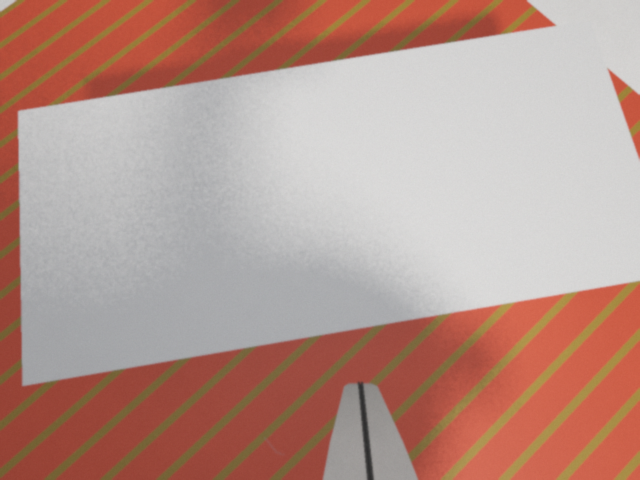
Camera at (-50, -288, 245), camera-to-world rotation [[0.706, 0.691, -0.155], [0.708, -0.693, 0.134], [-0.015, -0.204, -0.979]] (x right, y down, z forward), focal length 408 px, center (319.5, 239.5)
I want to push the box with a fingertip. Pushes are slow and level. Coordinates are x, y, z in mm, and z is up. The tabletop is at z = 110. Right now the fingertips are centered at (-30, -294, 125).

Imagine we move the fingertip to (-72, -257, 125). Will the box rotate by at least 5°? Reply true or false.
true

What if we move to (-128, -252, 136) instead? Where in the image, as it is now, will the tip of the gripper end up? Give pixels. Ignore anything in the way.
(224, 51)
